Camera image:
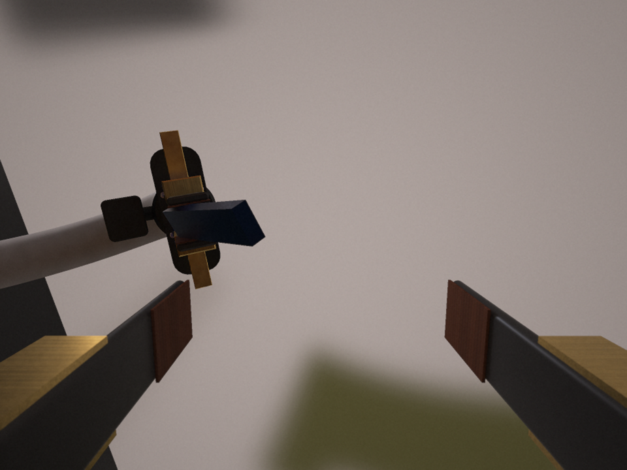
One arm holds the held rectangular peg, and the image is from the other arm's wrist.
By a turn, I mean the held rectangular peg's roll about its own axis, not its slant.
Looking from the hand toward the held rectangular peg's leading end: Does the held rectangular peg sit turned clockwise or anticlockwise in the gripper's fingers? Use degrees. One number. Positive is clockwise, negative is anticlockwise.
19
